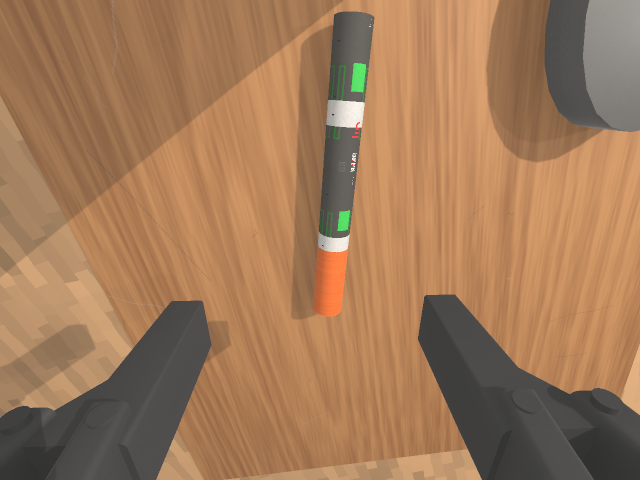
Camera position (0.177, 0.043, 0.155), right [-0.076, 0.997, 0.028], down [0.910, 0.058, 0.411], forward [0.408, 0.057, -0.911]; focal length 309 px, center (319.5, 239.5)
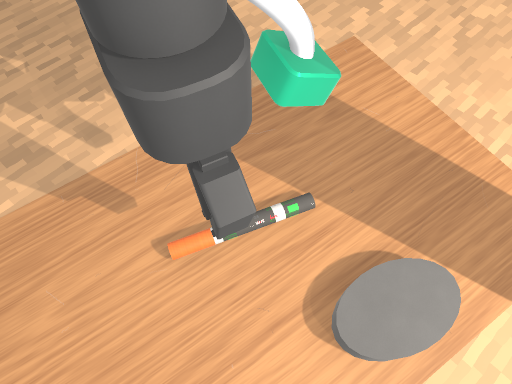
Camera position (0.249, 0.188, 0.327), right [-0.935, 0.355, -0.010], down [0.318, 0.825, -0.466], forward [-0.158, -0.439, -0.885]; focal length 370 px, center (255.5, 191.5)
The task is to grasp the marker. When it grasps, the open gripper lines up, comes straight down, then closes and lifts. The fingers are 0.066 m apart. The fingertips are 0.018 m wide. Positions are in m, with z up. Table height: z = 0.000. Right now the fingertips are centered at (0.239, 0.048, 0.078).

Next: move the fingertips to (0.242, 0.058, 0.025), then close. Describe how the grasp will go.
The fingers miss it, and close on air.

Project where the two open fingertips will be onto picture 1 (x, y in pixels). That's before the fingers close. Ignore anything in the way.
(265, 254) and (404, 251)

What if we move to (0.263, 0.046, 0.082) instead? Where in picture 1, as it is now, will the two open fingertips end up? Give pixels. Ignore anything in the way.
(204, 387) and (404, 381)

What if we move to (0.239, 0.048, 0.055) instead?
(226, 283) and (401, 279)

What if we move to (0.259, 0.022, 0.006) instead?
(202, 263) and (324, 260)
